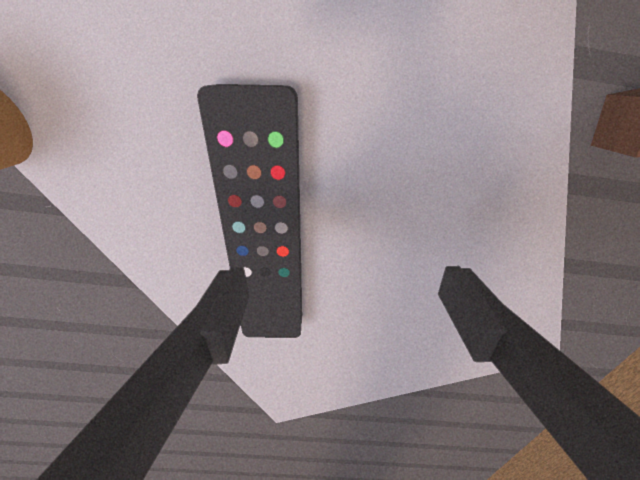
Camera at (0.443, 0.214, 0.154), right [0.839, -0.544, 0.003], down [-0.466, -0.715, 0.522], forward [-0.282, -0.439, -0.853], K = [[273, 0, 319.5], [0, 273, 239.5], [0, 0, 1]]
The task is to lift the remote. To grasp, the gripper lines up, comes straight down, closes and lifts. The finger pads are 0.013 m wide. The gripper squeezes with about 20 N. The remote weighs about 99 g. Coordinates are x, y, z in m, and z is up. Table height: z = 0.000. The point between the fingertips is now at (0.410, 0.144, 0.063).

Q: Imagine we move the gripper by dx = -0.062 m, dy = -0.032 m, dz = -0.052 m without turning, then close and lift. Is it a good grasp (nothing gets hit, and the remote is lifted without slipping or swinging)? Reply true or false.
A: true

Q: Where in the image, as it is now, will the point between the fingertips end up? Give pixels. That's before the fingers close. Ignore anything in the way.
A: (285, 299)

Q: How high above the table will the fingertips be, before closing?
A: 0.011 m

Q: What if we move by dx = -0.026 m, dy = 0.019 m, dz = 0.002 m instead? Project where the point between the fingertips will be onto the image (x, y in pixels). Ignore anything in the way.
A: (267, 280)

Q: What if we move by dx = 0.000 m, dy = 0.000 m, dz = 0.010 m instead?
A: (346, 296)

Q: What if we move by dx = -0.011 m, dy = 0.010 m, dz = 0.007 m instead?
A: (308, 287)

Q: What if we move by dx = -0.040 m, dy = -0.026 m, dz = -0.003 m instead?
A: (302, 342)

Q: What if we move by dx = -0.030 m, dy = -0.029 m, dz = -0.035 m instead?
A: (321, 295)

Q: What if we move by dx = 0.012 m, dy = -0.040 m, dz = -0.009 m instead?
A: (402, 311)

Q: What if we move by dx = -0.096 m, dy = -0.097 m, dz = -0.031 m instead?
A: (296, 387)

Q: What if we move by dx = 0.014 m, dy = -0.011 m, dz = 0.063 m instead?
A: (441, 459)
